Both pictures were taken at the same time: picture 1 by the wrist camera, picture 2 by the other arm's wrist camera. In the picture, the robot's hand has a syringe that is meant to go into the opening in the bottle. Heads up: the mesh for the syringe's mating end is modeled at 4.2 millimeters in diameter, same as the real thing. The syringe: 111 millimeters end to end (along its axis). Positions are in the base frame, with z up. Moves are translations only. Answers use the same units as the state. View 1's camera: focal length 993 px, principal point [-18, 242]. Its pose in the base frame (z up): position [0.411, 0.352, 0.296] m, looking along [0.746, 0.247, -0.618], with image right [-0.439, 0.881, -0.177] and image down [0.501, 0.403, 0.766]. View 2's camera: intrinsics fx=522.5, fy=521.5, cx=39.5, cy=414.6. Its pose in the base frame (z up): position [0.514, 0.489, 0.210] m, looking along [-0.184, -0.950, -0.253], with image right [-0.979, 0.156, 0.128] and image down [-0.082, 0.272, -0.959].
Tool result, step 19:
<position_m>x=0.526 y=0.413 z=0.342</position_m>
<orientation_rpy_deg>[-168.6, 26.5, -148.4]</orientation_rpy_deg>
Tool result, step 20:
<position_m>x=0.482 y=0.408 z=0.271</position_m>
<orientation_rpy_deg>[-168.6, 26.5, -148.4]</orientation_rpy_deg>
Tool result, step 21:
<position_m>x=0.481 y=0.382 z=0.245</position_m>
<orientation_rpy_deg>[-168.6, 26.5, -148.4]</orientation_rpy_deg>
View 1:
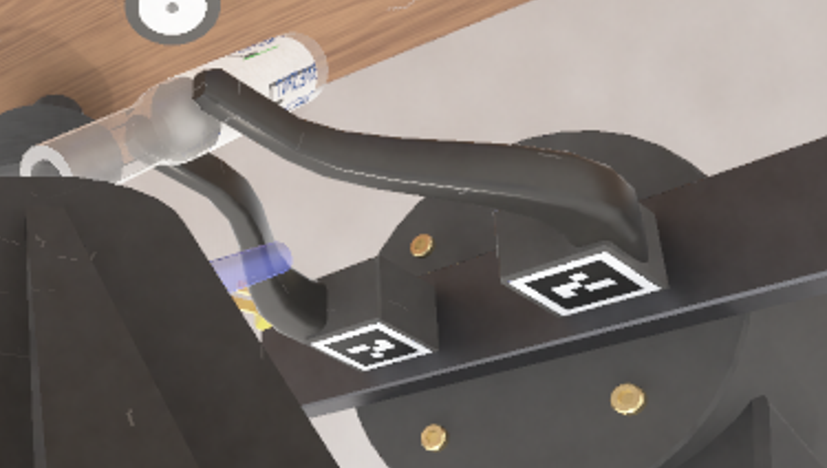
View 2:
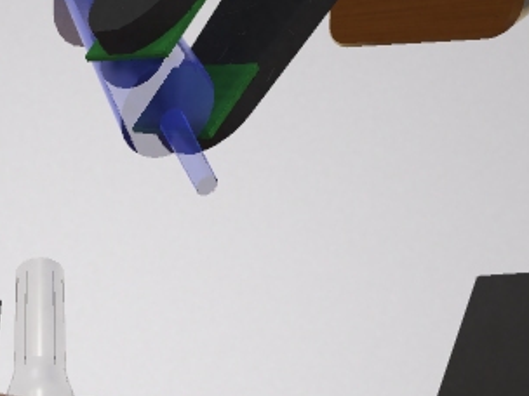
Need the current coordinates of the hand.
x=0.481 y=0.382 z=0.245
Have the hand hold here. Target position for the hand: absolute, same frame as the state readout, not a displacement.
x=0.481 y=0.382 z=0.245
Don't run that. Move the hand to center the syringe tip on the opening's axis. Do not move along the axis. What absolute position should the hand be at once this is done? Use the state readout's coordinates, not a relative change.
x=0.502 y=0.363 z=0.229
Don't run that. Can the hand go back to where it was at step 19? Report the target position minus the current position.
x=0.045 y=0.031 z=0.097
